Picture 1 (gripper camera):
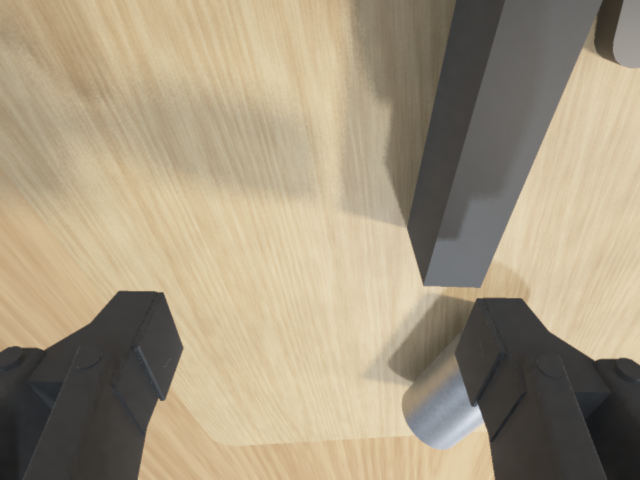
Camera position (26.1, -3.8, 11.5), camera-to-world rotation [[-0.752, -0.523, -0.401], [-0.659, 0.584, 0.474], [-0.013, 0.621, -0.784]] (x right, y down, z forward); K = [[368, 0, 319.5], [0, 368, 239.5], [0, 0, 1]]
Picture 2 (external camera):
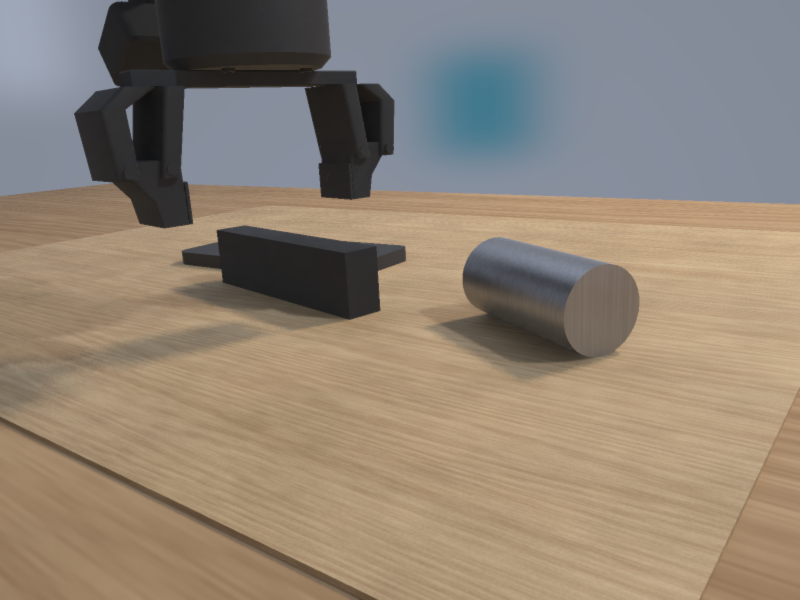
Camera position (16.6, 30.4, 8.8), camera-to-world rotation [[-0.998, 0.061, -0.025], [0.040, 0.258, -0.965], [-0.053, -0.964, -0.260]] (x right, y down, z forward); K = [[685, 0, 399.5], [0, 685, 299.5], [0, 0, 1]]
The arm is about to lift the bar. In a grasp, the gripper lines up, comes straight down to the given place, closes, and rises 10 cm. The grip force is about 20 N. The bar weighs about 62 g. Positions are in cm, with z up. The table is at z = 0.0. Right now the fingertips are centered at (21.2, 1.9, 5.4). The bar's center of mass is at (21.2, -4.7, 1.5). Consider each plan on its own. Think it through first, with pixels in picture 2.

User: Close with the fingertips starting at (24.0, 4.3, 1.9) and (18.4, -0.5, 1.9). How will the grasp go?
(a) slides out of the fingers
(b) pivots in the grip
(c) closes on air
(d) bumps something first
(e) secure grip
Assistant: Open fingertips: (192, 310) and (341, 274)
Their height above the table: 1.9 cm
Way in: a finger hits the bar at (325, 248).
Answer: d

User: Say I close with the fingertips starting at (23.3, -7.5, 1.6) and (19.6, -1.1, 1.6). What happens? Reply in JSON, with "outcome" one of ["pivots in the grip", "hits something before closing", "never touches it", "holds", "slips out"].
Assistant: Open fingertips: (259, 257) and (317, 279)
Their height above the table: 1.6 cm
Way in: a finger hits the bar at (316, 248).
Answer: {"outcome": "hits something before closing"}

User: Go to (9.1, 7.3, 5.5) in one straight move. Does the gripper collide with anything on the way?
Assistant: Path of the gripper's tip: (264, 209) to (596, 205)
Height above the table: 5.4 cm to 5.5 cm
Nothing is in the way.
Answer: No.

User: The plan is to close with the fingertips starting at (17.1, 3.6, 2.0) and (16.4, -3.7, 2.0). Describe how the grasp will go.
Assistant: Open fingertips: (369, 292) and (381, 256)
Their height above the table: 2.0 cm
Way in: clear.
The fingers overlap it by 1.1 cm from their tips.
They meet a corner or a slope.
That's too steep for friction to hold.
Answer: It slips out as the fingers close.

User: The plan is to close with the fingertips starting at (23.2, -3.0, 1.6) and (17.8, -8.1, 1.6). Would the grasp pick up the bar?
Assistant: Open fingertips: (247, 275) and (358, 249)
Their height above the table: 1.6 cm
Way in: clear.
The fingers overlap it by 1.5 cm from their tips.
Width at the pads: 1.8 cm
Once gripped, the pads press on it head-on.
Weight: about 62 g
Center of mass: (290, 266), 0.1 cm horizontally from the middle of where it's gripped
The pads can hold that.
Answer: Yes
